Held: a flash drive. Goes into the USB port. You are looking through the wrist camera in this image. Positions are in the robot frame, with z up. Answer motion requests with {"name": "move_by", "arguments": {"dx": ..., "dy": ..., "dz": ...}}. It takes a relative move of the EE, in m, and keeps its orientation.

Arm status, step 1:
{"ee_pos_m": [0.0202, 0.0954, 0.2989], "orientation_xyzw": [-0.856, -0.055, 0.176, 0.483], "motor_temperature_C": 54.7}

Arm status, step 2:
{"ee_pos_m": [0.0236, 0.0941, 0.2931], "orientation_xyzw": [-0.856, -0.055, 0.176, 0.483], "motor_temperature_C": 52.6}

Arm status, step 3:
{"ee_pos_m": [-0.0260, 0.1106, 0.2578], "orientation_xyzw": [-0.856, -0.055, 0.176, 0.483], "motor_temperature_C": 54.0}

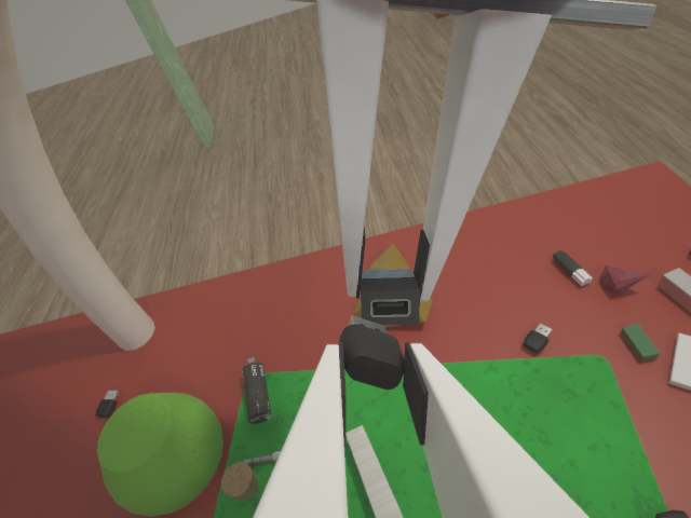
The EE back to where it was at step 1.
{"name": "move_by", "arguments": {"dx": 0.0462, "dy": -0.0152, "dz": 0.0411}}
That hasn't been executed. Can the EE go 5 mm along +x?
{"name": "move_by", "arguments": {"dx": 0.0050, "dy": 0.0000, "dz": 0.0000}}
